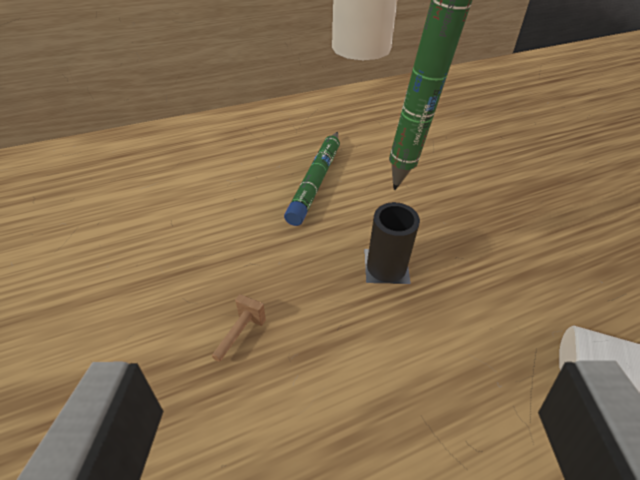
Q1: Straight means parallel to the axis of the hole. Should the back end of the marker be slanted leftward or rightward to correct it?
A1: It should be slanted leftward.

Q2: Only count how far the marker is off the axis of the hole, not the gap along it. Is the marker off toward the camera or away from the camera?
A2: toward the camera

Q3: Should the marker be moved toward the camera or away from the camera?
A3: away from the camera

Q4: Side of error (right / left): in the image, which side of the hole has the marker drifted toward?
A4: Left

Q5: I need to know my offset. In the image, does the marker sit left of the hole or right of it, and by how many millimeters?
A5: Left of it, 3.8 mm

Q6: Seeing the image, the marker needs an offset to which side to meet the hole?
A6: The right

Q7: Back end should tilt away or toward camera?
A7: toward

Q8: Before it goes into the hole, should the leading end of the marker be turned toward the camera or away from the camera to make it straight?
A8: away

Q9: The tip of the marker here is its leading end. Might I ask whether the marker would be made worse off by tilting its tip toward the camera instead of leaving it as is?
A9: Yes
